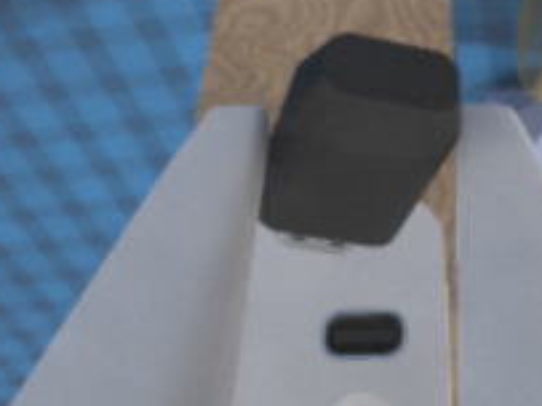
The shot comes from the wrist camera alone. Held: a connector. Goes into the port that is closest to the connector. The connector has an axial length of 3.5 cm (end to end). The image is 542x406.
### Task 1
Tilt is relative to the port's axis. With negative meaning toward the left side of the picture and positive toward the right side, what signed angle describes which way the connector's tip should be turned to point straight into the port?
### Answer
+18°
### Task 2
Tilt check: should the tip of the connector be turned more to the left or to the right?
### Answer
right
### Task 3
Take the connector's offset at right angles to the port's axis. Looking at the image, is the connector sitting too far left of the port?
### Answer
Yes
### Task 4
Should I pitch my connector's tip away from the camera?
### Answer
No.
